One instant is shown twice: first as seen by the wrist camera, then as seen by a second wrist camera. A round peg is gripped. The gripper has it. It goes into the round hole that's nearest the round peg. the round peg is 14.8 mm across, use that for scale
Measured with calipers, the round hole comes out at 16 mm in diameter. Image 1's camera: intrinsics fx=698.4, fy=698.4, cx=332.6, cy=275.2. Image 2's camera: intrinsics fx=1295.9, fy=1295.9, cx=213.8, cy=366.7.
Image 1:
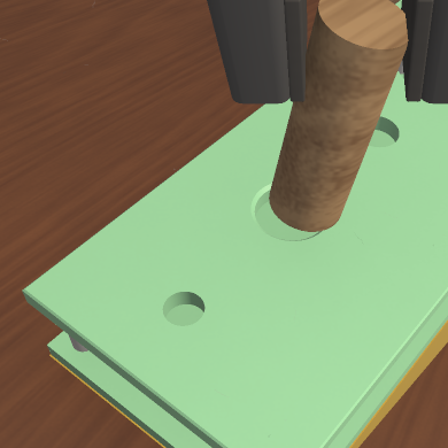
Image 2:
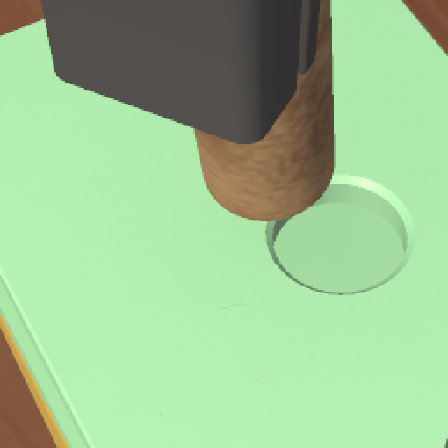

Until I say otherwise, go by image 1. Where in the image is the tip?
[305, 202]

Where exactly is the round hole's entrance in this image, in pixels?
[291, 209]

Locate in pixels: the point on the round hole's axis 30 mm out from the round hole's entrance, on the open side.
[299, 101]

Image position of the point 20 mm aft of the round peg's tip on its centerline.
[330, 127]

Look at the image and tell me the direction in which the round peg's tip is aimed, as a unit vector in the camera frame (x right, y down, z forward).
[-0.24, 0.58, 0.78]

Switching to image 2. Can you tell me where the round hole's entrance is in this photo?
[339, 232]

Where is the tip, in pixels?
[268, 162]

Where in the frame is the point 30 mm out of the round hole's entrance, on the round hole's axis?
[353, 51]

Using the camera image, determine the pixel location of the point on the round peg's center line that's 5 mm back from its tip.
[265, 138]

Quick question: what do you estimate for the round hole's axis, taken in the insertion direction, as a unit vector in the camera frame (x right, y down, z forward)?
[0.04, 0.51, 0.86]

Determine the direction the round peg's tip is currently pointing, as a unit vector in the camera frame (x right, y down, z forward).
[0.10, 0.38, 0.92]

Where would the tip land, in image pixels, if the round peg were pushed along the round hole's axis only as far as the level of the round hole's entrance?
[268, 225]

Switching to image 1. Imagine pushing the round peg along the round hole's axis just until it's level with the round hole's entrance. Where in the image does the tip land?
[302, 239]

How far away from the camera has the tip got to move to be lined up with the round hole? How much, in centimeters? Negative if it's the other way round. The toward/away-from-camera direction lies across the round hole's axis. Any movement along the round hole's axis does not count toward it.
0.80

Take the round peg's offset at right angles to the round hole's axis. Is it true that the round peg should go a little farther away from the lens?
Yes

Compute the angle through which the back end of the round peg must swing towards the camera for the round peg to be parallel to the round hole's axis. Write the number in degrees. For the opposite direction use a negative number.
1

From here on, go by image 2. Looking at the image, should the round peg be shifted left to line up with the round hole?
No
